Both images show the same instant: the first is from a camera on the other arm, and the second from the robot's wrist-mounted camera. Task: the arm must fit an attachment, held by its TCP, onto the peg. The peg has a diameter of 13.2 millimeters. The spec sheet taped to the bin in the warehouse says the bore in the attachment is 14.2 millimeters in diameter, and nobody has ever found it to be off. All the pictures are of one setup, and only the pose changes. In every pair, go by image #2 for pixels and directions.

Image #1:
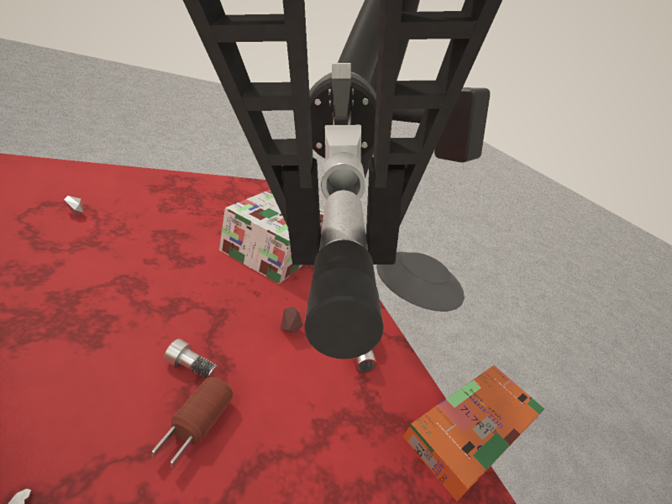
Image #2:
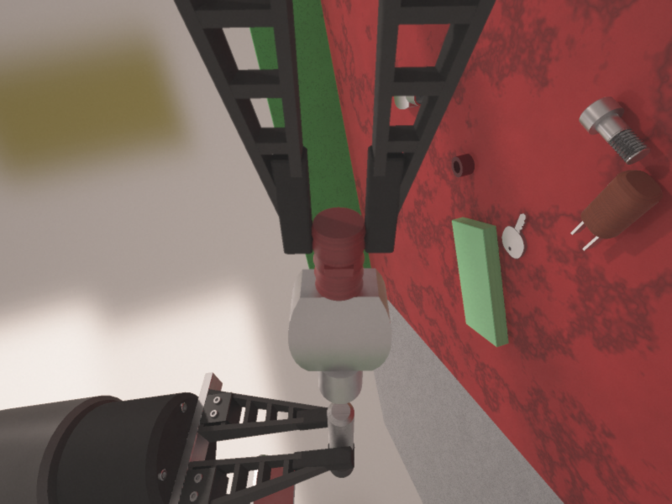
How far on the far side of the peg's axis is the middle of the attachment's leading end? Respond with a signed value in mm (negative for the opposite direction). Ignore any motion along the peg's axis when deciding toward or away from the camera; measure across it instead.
0.0
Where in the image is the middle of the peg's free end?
[340, 410]
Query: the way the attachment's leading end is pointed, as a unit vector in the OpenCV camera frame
[0.01, 0.75, 0.66]
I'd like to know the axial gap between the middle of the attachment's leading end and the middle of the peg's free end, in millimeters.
25.3 mm

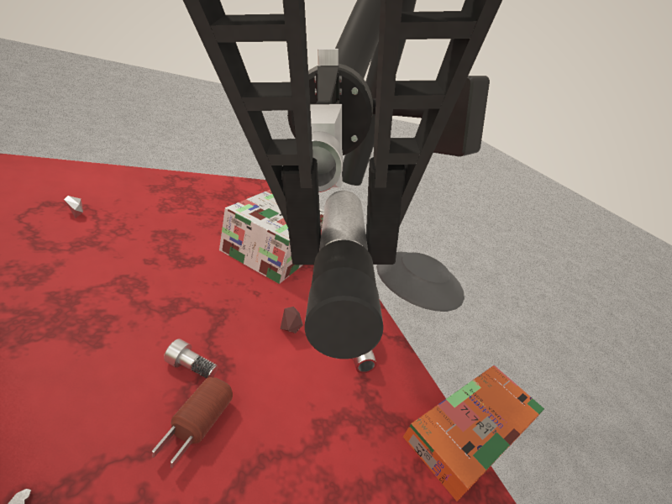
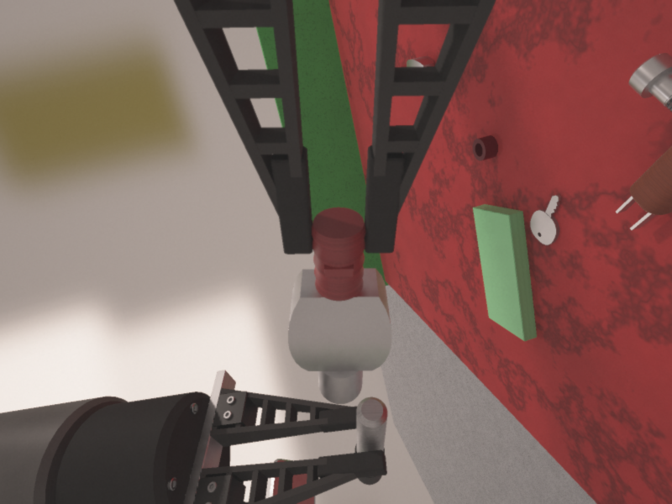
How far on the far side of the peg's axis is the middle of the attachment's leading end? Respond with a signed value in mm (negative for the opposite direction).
9.0
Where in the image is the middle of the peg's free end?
[372, 409]
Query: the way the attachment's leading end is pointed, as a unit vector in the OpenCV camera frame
[0.01, 0.75, 0.66]
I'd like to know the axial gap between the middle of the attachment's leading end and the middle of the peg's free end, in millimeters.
4.6 mm
